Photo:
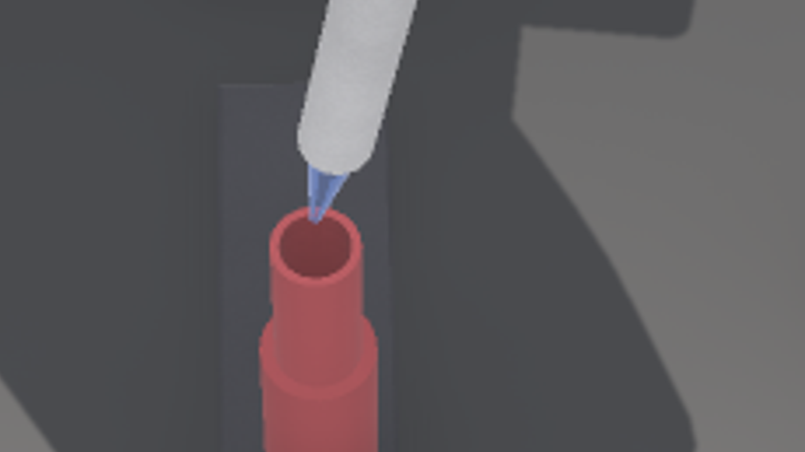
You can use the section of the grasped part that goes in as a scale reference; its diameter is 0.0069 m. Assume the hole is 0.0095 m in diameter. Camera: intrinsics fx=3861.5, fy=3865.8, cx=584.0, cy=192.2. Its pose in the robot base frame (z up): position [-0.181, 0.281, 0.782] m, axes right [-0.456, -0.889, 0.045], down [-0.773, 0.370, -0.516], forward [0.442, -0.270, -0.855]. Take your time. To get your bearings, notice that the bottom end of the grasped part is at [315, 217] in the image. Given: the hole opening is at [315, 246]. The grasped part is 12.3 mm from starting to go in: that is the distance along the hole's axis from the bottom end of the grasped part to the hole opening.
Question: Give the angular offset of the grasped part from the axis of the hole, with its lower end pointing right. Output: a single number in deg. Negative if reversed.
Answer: -6

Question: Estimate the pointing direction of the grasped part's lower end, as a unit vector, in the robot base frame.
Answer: [0.21, 0.02, -0.98]

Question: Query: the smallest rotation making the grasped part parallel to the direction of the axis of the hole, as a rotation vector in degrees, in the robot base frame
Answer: [-1, 12, 0]

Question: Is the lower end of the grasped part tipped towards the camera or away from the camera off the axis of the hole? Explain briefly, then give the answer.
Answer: If it were straight, the grasped part would be seen about 31° from end-on
It's seen about 21° from end-on
Its upper end leans 31 - 21 = 10° towards the camera, so its lower end points away from the camera
So: Away

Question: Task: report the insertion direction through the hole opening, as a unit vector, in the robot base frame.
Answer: [0.00, 0.00, -1.00]

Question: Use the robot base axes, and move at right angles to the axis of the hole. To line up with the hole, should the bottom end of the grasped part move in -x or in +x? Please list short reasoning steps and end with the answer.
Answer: Move right ≈ 0.0 mm, along [-0.40, -0.92, 0.00]
Move away from the camera ≈ 3.1 mm, along [0.92, -0.40, 0.00]
x: 0.0 × -0.4 + 3.1 × 0.92 = 2.9 mm
So: +x

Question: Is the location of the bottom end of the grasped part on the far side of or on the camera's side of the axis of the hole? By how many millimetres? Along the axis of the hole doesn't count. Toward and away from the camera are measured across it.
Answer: Camera's side, 3.1 mm

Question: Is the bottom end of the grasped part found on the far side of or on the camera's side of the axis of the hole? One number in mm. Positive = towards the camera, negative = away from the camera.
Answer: 3.1

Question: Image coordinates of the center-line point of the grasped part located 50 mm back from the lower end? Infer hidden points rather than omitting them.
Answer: [355, 66]

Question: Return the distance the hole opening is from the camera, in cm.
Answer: 50.3 cm

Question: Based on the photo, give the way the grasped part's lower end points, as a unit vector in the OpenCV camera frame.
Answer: [-0.16, 0.35, 0.92]

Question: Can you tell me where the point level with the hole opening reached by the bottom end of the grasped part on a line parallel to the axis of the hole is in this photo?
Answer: [316, 266]
